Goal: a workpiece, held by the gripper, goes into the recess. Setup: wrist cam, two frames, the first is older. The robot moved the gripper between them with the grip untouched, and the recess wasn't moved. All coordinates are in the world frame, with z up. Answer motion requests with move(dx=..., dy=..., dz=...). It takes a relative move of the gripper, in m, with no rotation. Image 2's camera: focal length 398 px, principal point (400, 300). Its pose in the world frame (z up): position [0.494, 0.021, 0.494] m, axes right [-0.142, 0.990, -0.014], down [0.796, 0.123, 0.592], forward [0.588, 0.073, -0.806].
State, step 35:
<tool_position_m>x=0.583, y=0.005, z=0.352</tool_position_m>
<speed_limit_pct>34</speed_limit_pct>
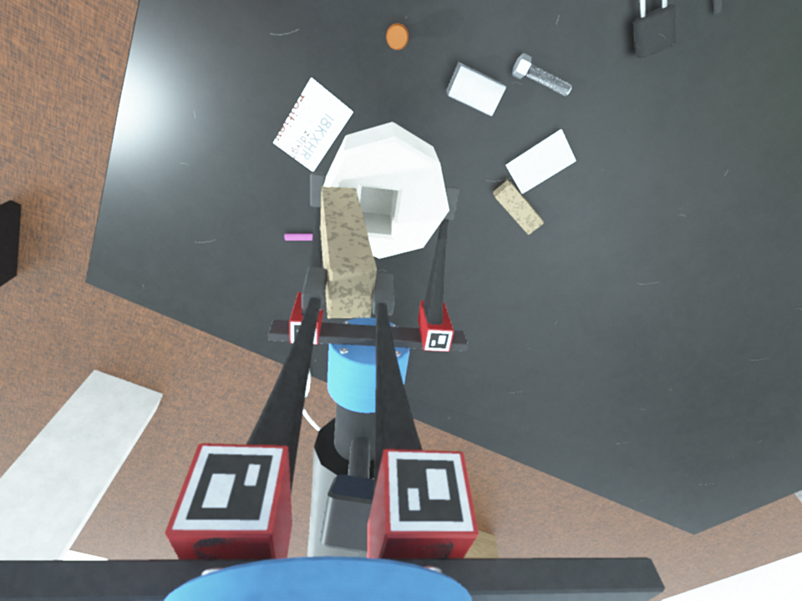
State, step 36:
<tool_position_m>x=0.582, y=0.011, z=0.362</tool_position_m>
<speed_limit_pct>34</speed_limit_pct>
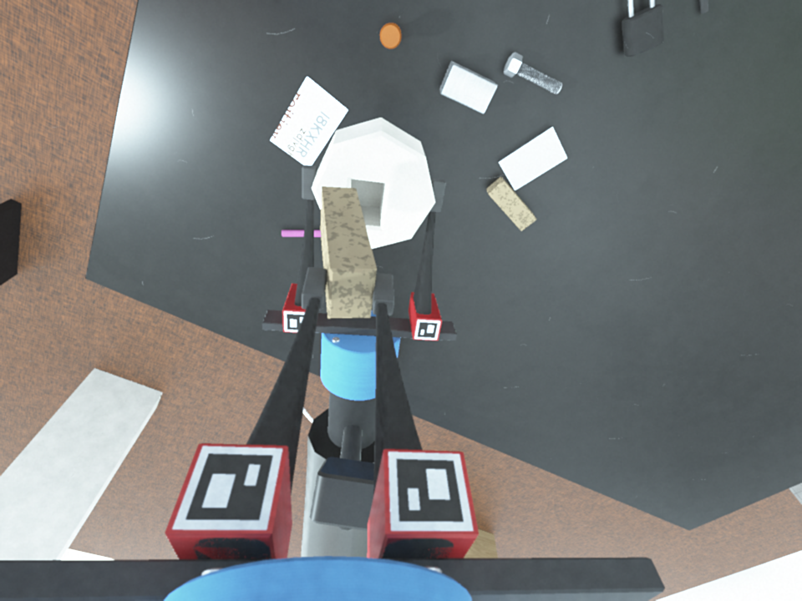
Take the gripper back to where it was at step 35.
move(dx=0.001, dy=-0.006, dz=-0.010)
